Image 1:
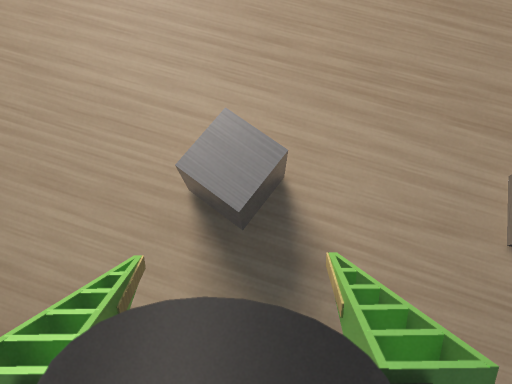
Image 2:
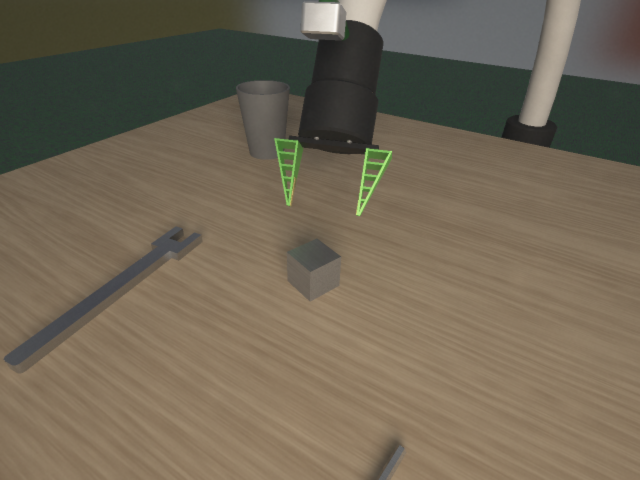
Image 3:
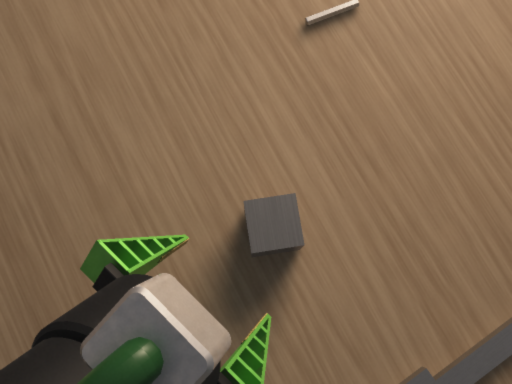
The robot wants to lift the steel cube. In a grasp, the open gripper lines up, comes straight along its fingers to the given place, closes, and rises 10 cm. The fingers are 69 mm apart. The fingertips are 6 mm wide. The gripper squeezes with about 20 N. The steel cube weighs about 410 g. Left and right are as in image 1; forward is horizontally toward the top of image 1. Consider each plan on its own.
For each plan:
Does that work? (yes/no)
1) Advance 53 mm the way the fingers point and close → no
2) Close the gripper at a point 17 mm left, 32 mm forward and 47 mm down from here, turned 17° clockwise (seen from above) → no
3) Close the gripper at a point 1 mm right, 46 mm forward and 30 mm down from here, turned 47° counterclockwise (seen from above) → yes
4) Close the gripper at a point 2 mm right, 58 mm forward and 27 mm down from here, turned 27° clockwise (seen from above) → yes
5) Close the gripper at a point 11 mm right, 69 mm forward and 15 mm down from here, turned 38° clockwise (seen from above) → no
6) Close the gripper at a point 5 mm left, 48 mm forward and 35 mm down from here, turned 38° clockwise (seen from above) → yes
